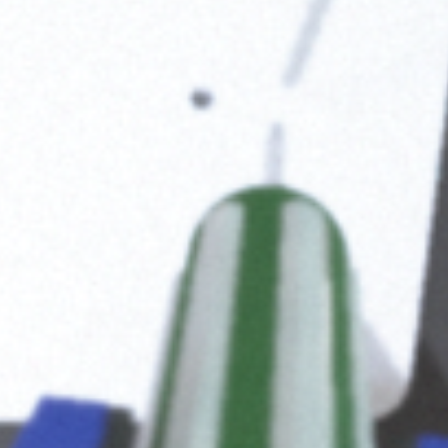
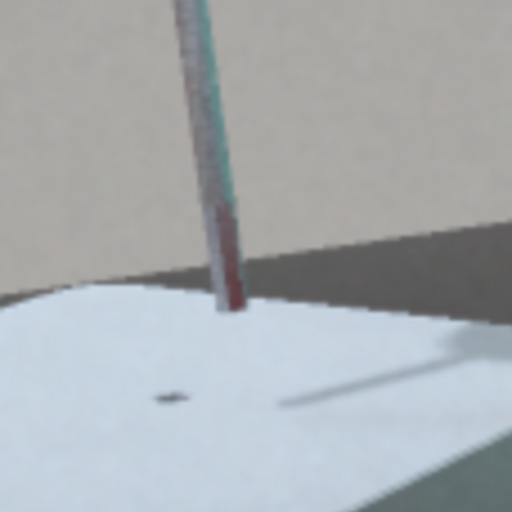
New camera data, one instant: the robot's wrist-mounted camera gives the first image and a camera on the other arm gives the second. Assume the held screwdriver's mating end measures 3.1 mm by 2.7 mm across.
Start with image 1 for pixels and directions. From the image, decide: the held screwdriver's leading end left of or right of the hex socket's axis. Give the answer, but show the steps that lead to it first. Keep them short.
Leading end at (276, 130), hex socket at (202, 98)
Gap along the axis ≈ 9.4 mm
Pushed straight in, it lands at (269, 107)
Its miss has a component of 61.6 px right
Scale that way ≈ 7.09 px/mm
Offset = 61.6 / 7.09 = 8.7 mm
Answer: right
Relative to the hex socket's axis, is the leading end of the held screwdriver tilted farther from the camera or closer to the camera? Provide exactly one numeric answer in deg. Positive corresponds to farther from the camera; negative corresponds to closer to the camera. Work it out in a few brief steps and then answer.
Leading end at (276, 130)
50 mm back along its center line: (268, 245)
If it were straight, that would be at (327, 283)
The difference has a component of 50.7 px closer to the camera
At about 8.01 px/mm, that's 50.7 / 8.01 = 6.3 mm
Its back end leans asin(6.3 / 50) = 7° that way, so its leading end points farther from the camera
Answer: 7
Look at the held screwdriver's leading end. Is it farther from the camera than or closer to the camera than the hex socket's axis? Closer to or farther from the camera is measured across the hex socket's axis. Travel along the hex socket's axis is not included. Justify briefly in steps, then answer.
Image 1: leading end at (276, 130), hex socket at (202, 98)
Image 2: leading end at (233, 312), hex socket at (172, 396)
Let g be the gap along the axis, d the offset away from image 1's camera, and s the offset to the right in image 1
s ≈ 8.7 mm
In image 1 it looks 6.6 mm out along the axis: 0.34 g + 0.94 d - 0.05 s = 6.6
In image 2 it looks 7.1 mm out along the axis: 0.96 g - 0.24 d - 0.11 s = 7.1
Solving: g = 9.4 mm, d = 4.1 mm
Answer: farther
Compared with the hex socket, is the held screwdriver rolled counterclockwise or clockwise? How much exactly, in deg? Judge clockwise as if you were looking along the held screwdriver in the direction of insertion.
Hard to tell from this view: probably between 31° clockwise and 17° counterclockwise. I'd look again from closer, or from another side.
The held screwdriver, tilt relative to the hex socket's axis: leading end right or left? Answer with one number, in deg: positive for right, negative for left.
6
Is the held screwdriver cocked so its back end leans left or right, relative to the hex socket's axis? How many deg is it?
left, 6°
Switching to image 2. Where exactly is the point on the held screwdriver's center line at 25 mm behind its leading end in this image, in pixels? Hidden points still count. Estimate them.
(195, 40)
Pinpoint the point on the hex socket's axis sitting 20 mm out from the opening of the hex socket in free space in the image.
(152, 191)
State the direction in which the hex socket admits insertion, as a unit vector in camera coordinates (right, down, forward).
[0.08, 0.98, 0.20]
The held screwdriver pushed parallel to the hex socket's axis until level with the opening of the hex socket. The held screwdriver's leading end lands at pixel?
(242, 411)
